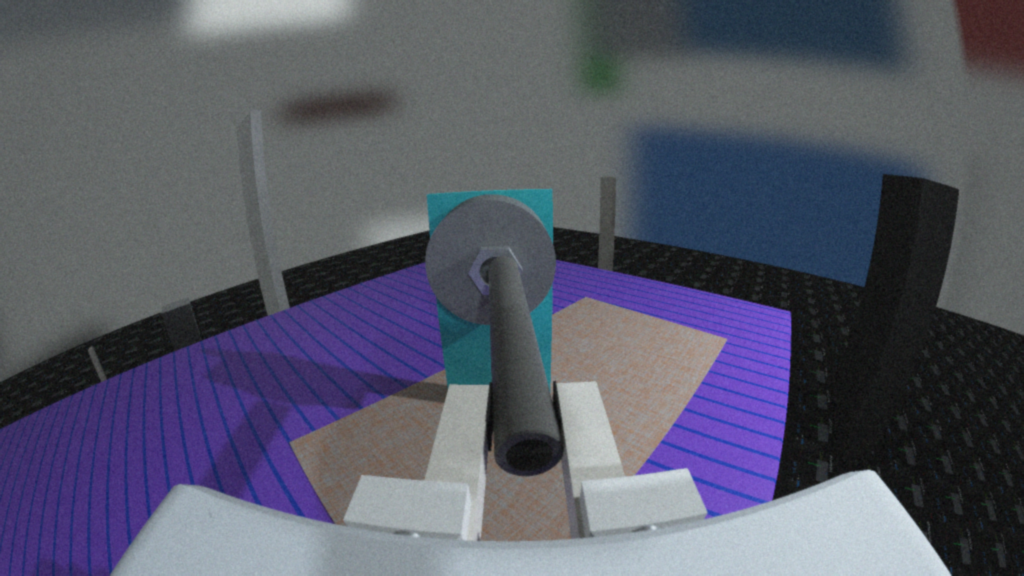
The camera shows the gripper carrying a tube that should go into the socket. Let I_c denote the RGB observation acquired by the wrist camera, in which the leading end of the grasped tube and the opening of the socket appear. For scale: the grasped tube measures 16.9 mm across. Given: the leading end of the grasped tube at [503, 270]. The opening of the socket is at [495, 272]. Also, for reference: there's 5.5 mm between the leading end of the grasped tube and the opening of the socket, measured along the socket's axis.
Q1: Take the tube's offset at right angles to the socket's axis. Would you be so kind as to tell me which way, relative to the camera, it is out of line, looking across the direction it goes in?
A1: Toward the camera
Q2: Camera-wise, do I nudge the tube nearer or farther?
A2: farther
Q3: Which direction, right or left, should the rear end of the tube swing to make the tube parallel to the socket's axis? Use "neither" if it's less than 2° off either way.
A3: left
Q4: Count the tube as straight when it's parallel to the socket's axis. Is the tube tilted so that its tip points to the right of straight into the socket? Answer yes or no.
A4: no
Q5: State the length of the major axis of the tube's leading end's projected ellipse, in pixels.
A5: 30
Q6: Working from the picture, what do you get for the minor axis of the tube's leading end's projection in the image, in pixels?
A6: 28
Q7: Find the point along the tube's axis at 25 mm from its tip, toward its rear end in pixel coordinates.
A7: [505, 285]
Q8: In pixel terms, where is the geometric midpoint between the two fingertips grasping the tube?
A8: [523, 397]
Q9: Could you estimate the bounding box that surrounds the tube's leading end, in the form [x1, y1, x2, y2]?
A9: [488, 256, 518, 283]
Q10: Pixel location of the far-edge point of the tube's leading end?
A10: [502, 283]
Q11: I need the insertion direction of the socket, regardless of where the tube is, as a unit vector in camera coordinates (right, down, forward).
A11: [-0.02, -0.35, 0.93]
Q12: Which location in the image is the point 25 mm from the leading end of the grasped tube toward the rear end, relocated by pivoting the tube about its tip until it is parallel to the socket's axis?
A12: [503, 285]
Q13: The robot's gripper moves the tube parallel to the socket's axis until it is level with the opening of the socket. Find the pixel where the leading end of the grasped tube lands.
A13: [503, 267]
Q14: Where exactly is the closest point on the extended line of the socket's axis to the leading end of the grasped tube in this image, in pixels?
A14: [495, 275]
